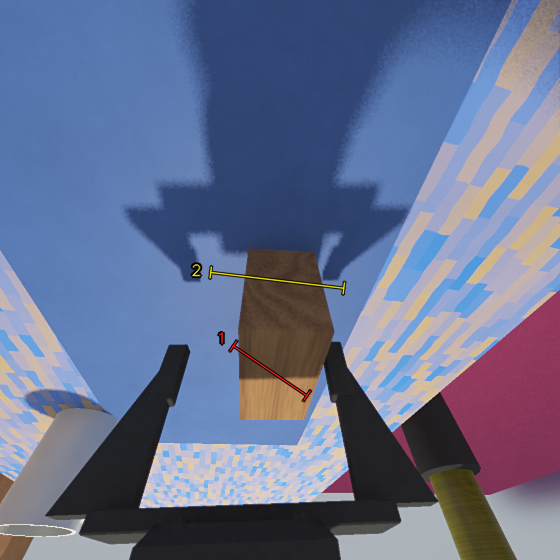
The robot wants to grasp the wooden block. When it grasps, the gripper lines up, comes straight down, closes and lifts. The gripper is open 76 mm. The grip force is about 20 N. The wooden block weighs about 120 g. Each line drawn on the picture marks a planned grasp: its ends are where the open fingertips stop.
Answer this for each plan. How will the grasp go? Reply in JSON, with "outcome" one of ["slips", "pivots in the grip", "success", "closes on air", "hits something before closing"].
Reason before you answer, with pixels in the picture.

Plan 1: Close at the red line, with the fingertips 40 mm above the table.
Open fingertips: (233, 345) and (306, 395)
Way in: clear.
The fingers overlap it by 22 mm from their tips.
They meet a corner or a slope.
That's too steep for friction to hold.
Answer: {"outcome": "slips"}
